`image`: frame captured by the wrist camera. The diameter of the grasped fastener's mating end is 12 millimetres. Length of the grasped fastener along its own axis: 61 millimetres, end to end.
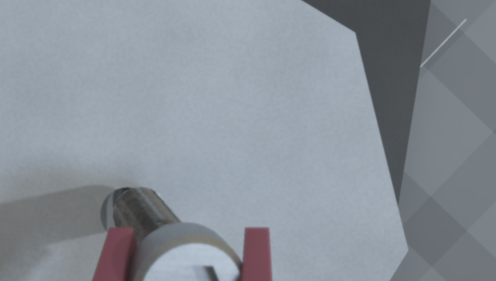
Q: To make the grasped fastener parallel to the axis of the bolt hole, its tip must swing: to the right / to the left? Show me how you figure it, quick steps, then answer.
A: Tip at (138, 211)
50 mm back along its center line: (179, 274)
If it were straight, that would be at (70, 275)
The difference has a component of 104.3 px to the right
At about 5.97 px/mm, that's 104.3 / 5.97 = 17.5 mm
Its tail end leans asin(17.5 / 50) = 20° that way, so its tip points to the left
=> Right
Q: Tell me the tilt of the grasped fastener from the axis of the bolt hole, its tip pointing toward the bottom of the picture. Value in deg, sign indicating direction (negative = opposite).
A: -1
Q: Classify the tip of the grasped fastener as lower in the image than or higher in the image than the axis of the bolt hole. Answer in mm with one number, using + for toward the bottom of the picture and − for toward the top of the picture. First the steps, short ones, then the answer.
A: Tip at (138, 211), bolt hole at (127, 214)
Gap along the axis ≈ 10.7 mm
Pushed straight in, it lands at (148, 202)
Its miss has a component of 12.7 px toward the top of the picture
Scale that way ≈ 4.11 px/mm
Offset = 12.7 / 4.11 = 3.1 mm
=> -3.1
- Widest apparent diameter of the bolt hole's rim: 56 px
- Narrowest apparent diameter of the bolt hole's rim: 54 px
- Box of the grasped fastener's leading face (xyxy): [112, 186, 164, 236]
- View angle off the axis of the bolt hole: 18 deg
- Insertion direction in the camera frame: [0.01, -0.05, 1.00]
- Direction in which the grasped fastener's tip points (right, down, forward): [-0.34, -0.07, 0.94]
